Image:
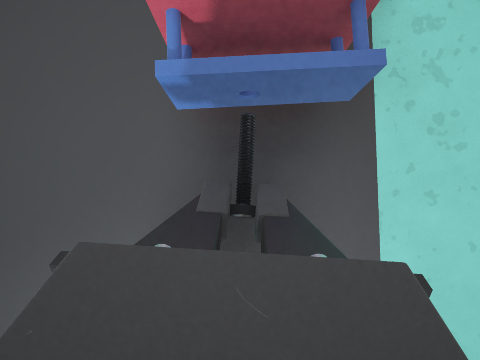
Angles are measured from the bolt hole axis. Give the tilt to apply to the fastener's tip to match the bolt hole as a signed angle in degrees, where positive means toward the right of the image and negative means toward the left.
-6°

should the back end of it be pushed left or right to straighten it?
right

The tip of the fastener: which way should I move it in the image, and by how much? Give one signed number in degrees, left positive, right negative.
6°

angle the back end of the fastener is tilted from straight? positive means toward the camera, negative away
+7°

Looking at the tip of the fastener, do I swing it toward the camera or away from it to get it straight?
Toward
